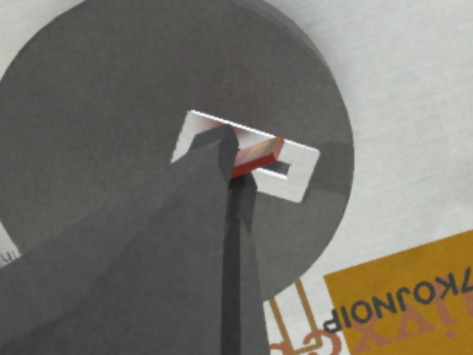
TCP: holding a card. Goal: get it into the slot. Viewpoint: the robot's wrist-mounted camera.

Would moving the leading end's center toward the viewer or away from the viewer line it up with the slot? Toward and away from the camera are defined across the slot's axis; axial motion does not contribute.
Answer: Away
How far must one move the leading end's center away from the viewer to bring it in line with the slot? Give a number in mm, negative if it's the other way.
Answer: 4.2
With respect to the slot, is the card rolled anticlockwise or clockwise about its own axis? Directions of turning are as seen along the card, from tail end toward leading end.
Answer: Anticlockwise
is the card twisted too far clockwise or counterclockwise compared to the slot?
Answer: counterclockwise
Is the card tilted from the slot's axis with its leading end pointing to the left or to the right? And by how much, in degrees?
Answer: Right, 6.5°
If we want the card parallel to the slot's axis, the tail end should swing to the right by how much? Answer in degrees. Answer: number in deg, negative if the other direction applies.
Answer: 6.5
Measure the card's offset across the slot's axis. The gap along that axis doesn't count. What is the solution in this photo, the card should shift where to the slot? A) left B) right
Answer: B
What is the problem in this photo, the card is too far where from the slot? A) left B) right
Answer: A
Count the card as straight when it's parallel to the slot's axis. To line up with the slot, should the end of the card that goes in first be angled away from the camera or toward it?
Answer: toward
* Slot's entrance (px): [245, 158]
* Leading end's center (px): [242, 153]
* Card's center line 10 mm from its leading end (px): [236, 159]
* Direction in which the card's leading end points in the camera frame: [0.03, 0.02, 1.00]
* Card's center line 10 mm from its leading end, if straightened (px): [240, 170]
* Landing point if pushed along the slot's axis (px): [242, 144]
